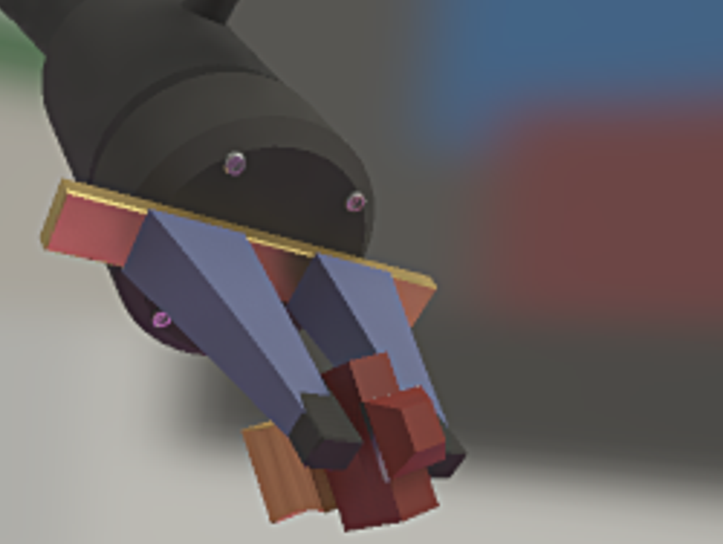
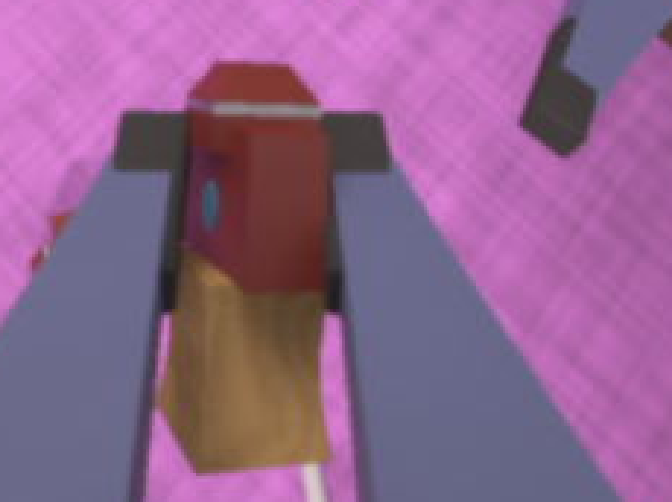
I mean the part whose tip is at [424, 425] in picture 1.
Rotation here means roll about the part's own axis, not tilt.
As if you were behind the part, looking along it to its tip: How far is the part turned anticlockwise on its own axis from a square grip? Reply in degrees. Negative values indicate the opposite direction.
-19

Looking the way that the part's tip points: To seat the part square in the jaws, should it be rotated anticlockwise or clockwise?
anticlockwise

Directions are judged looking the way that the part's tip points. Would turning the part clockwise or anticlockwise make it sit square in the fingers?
anticlockwise

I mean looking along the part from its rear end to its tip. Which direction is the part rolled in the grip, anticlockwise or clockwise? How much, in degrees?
19° clockwise
